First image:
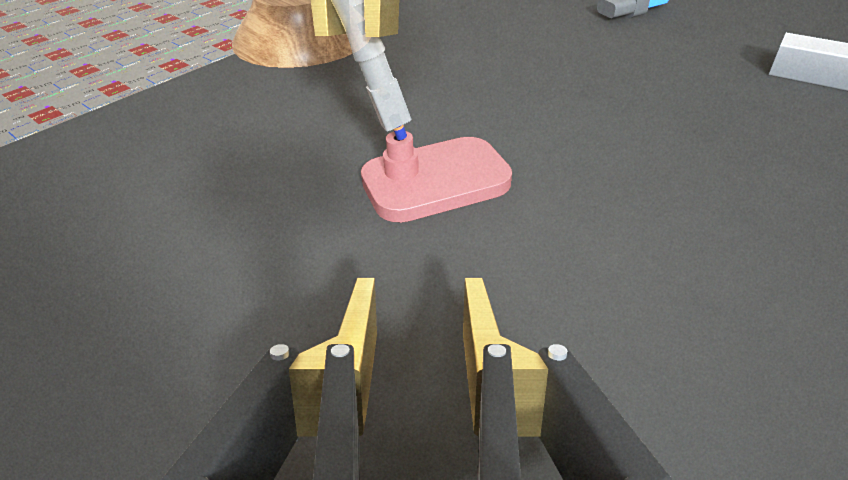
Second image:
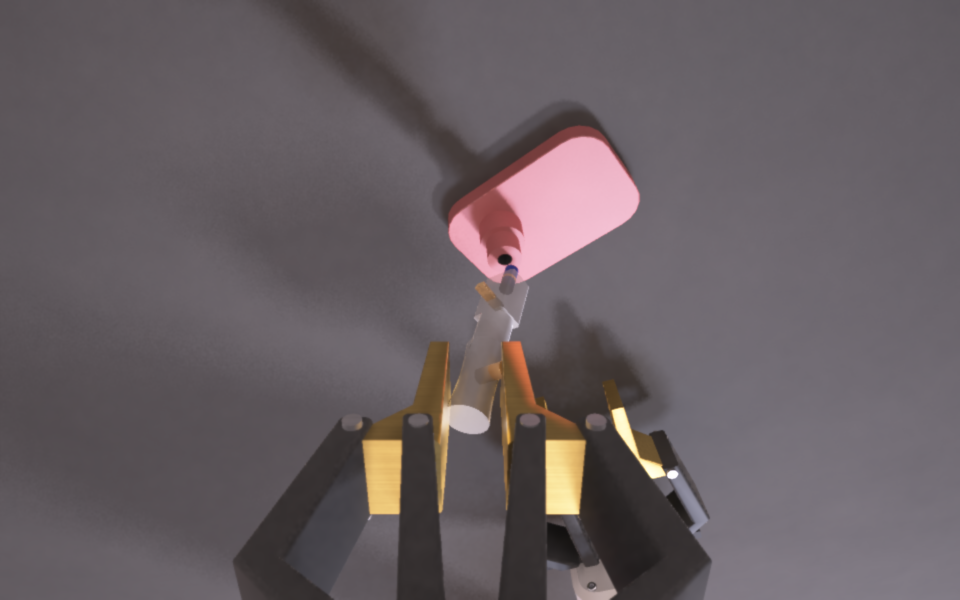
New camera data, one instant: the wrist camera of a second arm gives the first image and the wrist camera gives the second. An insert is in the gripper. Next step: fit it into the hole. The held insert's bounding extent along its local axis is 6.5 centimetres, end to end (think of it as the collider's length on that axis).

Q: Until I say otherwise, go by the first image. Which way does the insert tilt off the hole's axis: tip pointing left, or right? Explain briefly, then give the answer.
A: Tip at (402, 137)
50 mm back along its center line: (359, 27)
If it were straight, that would be at (394, 24)
The difference has a component of 35.7 px left
At about 2.58 px/mm, that's 35.7 / 2.58 = 13.8 mm
Its tail end leans asin(13.8 / 50) = 16° that way, so its tip points right
Answer: right
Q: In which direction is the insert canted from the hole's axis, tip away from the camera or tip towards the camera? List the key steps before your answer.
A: If it were straight, the insert would be seen about 59° from end-on
It's seen about 65° from end-on
Its tail end leans 65 - 59 = 6° away from the camera, so its tip points towards the camera
Answer: towards
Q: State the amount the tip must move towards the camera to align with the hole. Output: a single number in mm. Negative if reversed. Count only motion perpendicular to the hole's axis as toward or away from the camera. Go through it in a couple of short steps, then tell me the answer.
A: The first image: tip at (402, 137), hole at (399, 137)
The second image: tip at (511, 269), hole at (504, 259)
Let g be the gap along the axis, d the offset away from the first image's camera, and s the offset to the right in the first image
s ≈ 1.3 mm
In the first image it looks 0.1 mm out along the axis: 0.85 g + 0.52 d = 0.1
In the second image it looks 3.9 mm out along the axis: 0.65 g - 0.74 d - 0.16 s = 3.9
Solving: g = 2.3 mm, d = -3.5 mm
Answer: -3.5
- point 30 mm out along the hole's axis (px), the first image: (394, 75)
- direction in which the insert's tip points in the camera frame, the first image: [0.31, 0.76, 0.58]
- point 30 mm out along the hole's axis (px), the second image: (513, 320)
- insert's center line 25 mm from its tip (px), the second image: (496, 319)
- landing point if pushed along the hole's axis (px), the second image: (511, 265)
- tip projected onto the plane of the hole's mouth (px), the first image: (402, 141)
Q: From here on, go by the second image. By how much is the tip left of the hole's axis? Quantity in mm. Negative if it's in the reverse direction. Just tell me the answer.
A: -1.9
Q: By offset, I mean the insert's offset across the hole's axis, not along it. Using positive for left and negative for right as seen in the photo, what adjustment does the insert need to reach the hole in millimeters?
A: +1.9 mm
